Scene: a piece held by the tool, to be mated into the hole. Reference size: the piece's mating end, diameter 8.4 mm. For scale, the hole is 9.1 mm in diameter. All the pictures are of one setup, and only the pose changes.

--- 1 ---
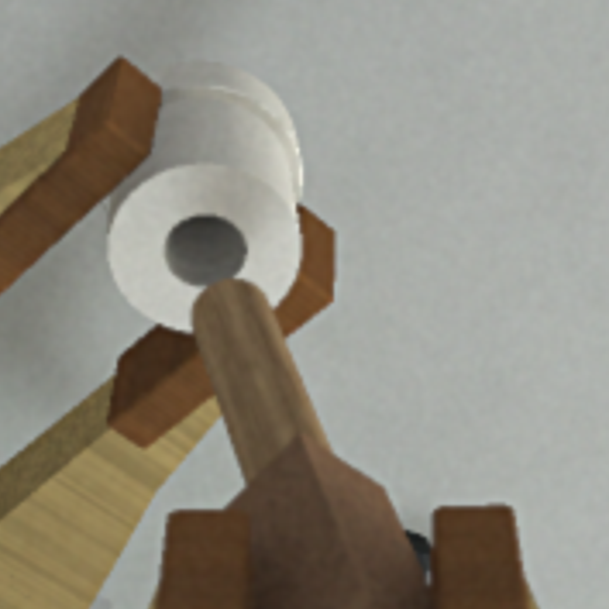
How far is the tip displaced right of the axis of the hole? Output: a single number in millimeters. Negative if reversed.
2.1
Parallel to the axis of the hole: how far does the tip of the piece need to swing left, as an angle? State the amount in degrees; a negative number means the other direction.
-9
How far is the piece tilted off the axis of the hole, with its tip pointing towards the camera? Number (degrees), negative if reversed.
0
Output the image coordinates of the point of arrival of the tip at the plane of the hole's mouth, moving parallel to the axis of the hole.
(225, 259)
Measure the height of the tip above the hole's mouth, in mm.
11.0 mm

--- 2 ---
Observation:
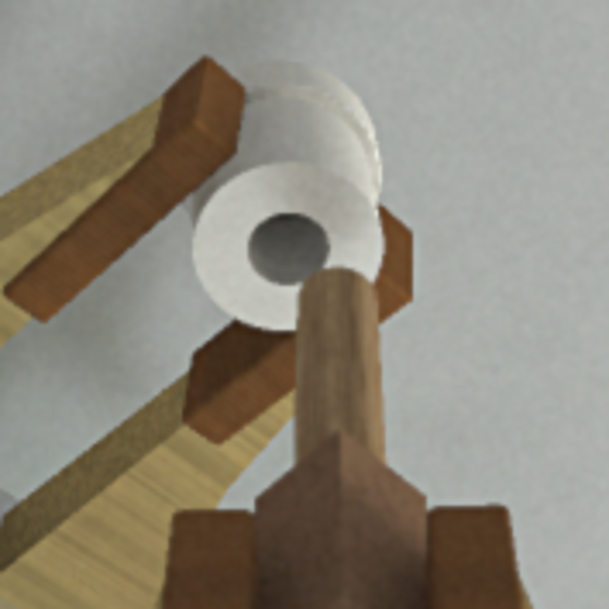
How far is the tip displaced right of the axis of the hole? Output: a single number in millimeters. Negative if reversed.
4.5
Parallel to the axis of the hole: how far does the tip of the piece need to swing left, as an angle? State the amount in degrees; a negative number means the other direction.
4
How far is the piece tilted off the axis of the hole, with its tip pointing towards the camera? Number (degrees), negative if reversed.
0
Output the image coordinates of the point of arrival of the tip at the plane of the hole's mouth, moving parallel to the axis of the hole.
(329, 248)
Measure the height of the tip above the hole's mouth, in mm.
10.9 mm

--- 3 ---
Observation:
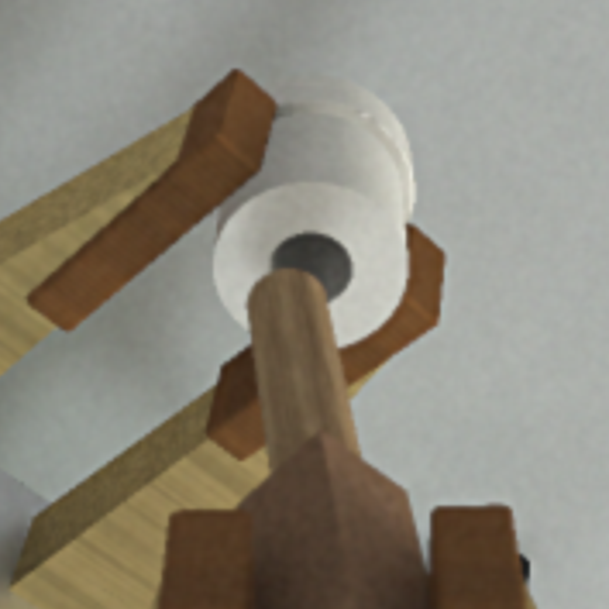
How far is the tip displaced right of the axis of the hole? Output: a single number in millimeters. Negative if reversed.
-2.5
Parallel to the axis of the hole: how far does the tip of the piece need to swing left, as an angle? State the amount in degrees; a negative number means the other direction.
-6
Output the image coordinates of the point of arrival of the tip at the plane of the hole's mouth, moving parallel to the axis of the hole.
(287, 269)
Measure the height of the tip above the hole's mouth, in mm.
6.5 mm

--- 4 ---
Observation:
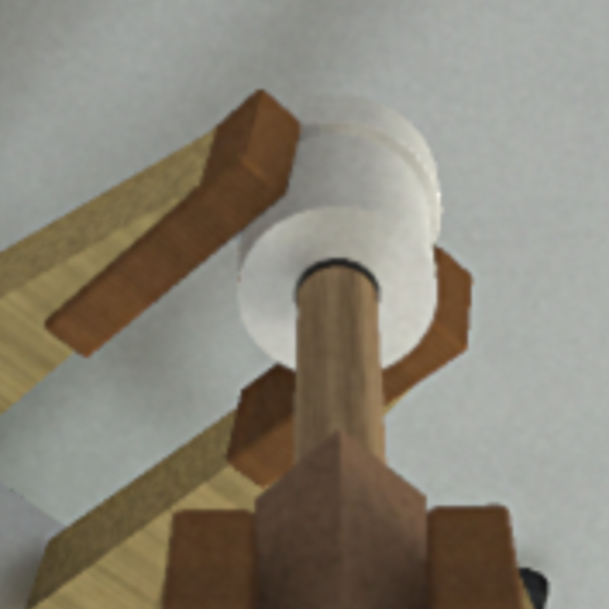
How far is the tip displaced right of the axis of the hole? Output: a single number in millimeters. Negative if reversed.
0.0
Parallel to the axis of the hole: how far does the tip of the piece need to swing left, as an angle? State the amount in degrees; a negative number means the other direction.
0
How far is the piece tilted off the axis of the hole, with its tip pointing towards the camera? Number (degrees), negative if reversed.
0
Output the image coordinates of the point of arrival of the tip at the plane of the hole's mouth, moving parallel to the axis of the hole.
(337, 295)
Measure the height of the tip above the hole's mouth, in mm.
0.8 mm

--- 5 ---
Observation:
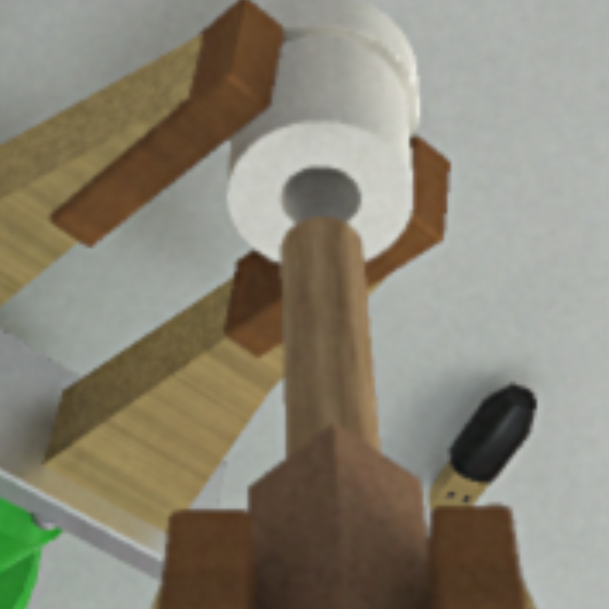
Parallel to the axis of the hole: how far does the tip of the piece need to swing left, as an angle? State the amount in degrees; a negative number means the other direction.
-2
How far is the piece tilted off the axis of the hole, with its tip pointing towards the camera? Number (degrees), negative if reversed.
-1
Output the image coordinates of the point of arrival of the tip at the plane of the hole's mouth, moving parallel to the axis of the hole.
(320, 146)
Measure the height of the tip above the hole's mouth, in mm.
17.2 mm

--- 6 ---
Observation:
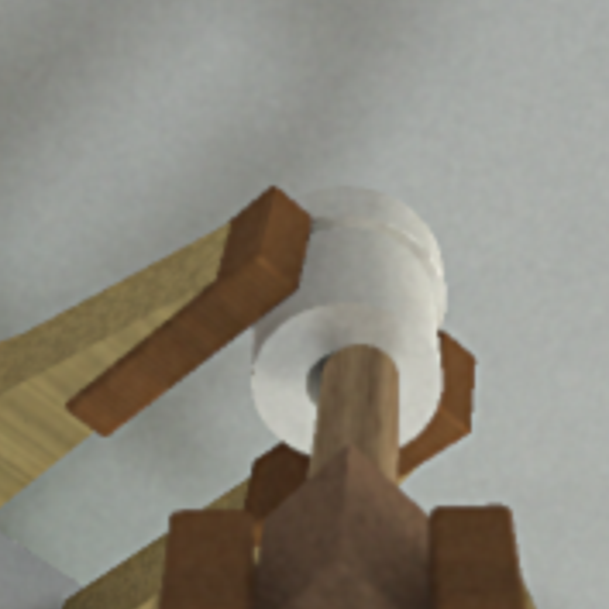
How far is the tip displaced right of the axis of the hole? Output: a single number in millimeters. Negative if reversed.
1.5
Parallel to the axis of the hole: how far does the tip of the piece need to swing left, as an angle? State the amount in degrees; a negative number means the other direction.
3
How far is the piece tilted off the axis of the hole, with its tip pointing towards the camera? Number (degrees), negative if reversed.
-12
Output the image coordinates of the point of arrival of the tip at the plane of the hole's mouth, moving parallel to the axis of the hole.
(360, 365)
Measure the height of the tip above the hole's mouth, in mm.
2.7 mm

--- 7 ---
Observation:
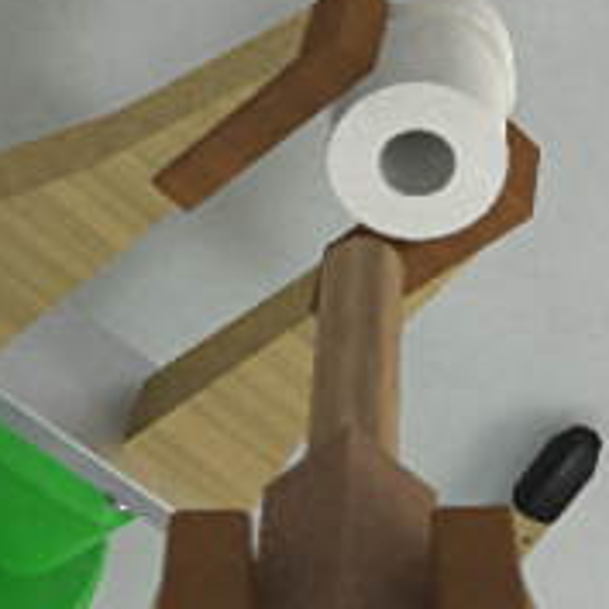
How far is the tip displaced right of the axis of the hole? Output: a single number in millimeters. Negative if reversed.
-5.5
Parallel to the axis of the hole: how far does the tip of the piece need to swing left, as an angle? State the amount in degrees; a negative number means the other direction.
0
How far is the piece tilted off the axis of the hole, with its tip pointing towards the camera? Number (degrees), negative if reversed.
0
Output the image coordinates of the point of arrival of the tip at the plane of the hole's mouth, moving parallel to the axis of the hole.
(370, 138)
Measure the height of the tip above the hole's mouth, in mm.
25.9 mm

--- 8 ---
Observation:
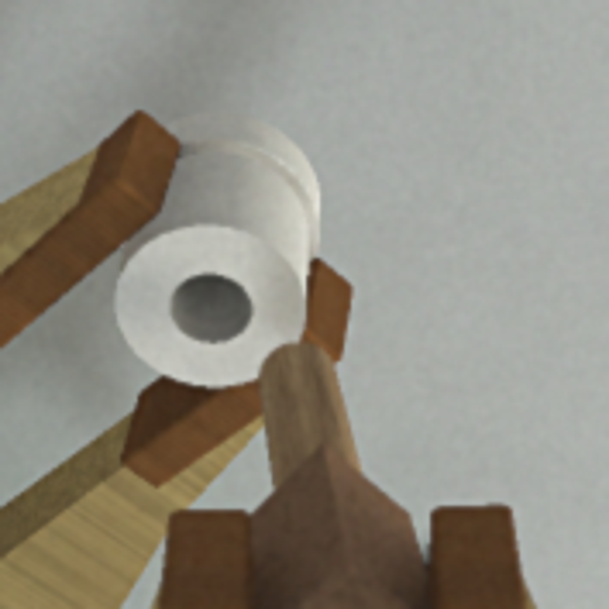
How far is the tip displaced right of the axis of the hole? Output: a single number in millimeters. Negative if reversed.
9.7
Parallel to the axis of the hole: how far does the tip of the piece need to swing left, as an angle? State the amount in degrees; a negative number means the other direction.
-4
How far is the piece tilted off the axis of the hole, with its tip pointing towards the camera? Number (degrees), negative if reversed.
-13
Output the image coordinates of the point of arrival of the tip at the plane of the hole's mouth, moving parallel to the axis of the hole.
(298, 334)
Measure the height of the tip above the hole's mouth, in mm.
8.1 mm
